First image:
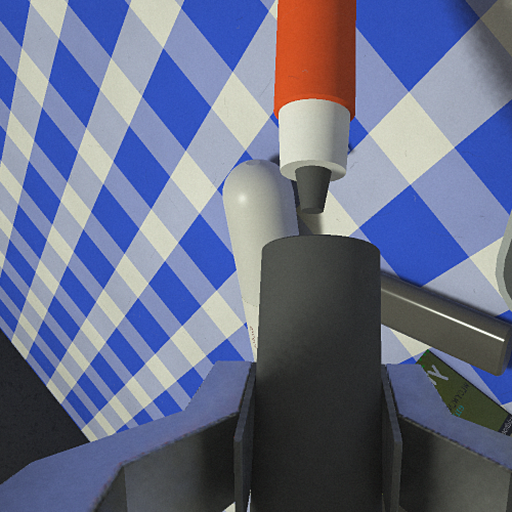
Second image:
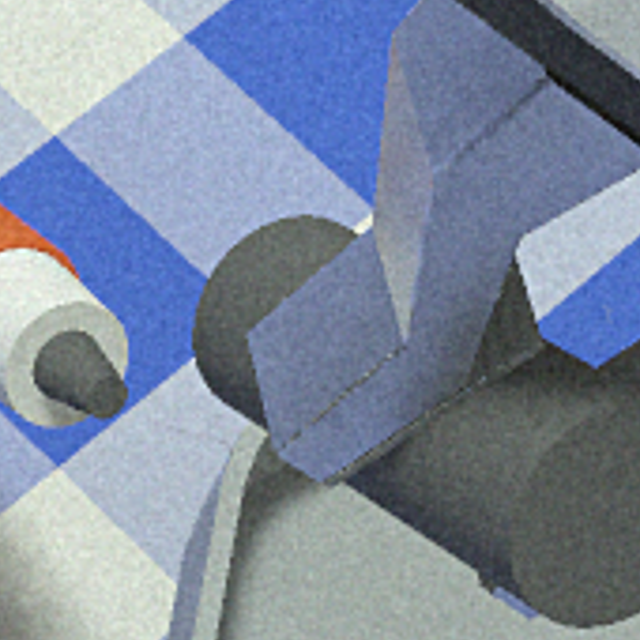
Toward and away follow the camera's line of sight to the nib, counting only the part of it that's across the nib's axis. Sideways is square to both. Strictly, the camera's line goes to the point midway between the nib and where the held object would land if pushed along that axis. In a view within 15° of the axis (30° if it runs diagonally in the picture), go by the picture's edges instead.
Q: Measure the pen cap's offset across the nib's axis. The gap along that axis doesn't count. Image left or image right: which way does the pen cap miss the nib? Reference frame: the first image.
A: Image right
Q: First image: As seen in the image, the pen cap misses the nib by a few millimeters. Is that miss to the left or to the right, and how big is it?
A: To the right, 1.8 mm
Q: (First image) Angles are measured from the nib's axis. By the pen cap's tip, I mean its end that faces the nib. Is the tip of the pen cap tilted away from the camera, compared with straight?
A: Yes
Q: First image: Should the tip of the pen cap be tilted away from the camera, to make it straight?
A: No
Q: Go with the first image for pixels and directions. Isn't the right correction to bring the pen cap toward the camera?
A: No
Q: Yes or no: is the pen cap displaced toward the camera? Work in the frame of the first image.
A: Yes
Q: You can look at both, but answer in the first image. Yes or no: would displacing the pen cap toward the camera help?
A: No
